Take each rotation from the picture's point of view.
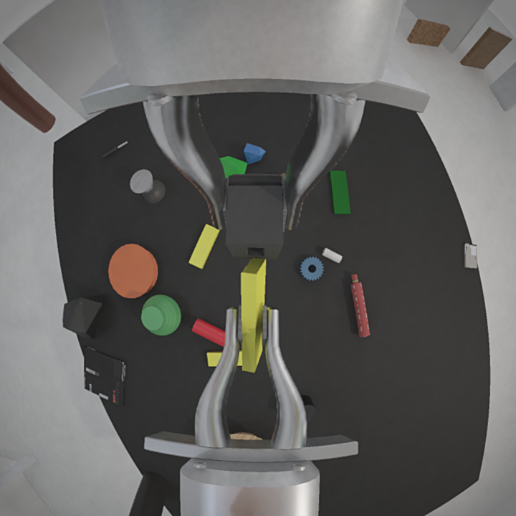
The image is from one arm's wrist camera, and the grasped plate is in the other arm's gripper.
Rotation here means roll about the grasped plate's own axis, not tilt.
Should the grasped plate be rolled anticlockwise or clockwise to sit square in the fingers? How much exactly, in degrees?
Anticlockwise, 13°
